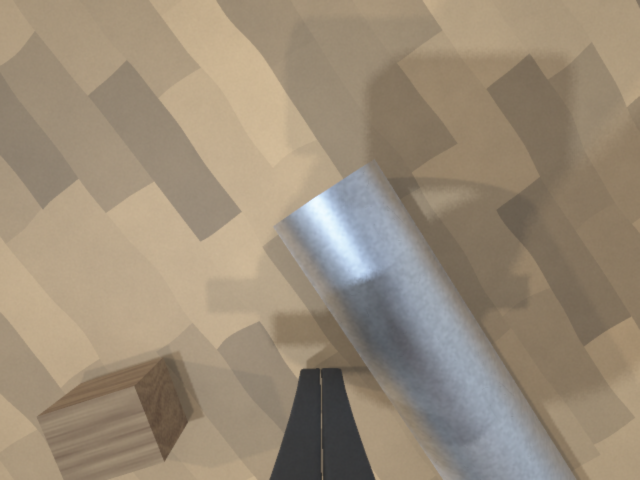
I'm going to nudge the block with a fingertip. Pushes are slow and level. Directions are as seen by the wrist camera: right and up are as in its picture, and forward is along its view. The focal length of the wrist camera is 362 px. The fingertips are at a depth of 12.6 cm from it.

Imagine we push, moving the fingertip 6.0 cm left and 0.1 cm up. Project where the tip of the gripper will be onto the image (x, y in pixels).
(148, 371)

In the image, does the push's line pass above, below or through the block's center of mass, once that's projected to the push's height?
Above it

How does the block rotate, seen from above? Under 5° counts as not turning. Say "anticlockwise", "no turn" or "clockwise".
anticlockwise
